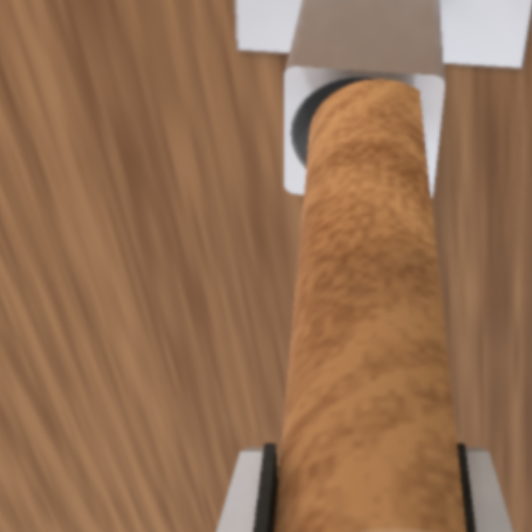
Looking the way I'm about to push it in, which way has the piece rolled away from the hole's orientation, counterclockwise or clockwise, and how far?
Counterclockwise, 3°.
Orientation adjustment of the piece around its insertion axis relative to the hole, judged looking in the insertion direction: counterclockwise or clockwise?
clockwise
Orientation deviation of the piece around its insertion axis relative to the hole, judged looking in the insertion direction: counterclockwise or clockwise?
counterclockwise
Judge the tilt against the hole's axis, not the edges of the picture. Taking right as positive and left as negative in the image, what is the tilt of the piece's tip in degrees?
-3°
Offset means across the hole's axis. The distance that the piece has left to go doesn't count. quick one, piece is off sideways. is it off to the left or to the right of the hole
to the right
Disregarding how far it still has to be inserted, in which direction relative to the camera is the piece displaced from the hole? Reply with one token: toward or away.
toward
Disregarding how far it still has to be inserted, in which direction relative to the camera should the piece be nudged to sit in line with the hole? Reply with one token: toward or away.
away
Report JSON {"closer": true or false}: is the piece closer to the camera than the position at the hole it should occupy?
{"closer": true}
